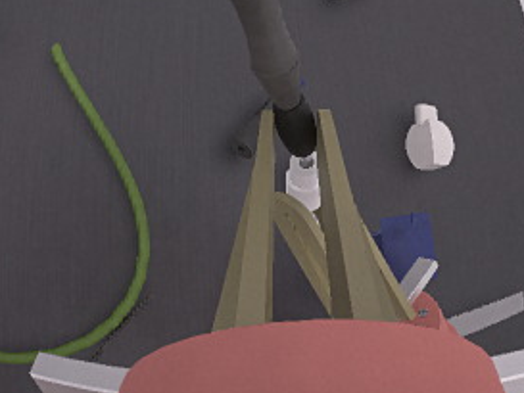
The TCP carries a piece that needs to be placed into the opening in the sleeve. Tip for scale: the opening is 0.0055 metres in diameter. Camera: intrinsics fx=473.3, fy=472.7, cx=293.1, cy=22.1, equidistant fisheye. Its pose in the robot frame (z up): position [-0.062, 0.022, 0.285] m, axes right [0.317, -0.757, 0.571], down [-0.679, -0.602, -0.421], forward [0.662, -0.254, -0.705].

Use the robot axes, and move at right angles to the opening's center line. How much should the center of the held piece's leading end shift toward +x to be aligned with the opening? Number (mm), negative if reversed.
-0.1
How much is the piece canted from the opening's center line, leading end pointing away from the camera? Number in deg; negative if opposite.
6.6
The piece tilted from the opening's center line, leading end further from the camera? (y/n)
Yes
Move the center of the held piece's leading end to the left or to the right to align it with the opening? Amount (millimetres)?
Right, 0.2 mm
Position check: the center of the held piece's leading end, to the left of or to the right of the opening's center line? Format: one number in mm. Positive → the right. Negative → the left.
-0.2
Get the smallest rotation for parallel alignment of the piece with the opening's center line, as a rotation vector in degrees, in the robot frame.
[9, 6, -7]
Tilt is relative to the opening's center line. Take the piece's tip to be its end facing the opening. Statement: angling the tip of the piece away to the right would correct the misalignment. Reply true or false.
false
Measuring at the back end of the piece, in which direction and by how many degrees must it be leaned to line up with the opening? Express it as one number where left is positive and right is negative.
-11.0°
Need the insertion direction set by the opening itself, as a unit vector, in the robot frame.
[-0.17, -0.63, -0.75]
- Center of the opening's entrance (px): (306, 162)
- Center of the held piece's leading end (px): (306, 156)
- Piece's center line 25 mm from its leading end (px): (292, 116)
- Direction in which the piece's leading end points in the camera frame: [0.19, 0.74, 0.65]
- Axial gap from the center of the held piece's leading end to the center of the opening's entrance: 3.1 mm
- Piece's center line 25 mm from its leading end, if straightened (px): (308, 109)
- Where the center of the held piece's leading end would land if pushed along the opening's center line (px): (305, 162)
